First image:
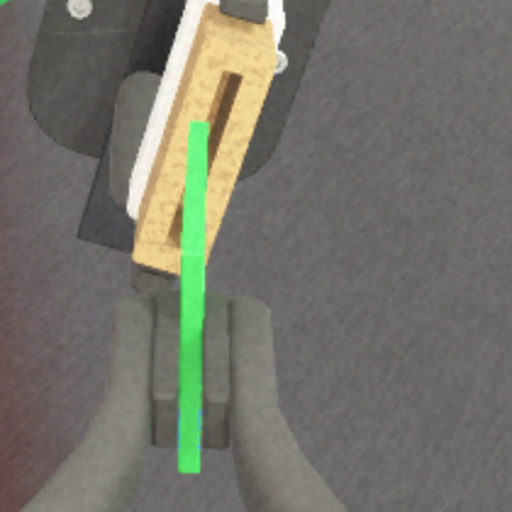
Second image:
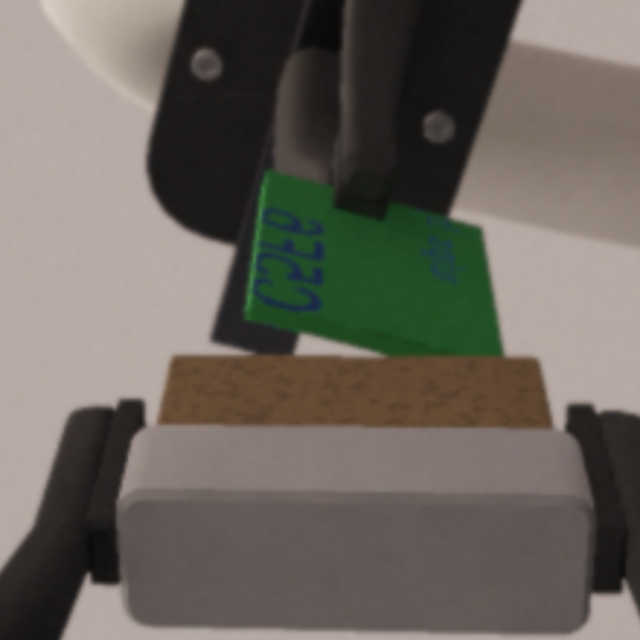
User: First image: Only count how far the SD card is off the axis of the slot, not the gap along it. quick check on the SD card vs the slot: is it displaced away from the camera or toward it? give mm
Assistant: away from the camera, 1.9 mm
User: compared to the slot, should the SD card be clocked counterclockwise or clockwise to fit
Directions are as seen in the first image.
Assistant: clockwise
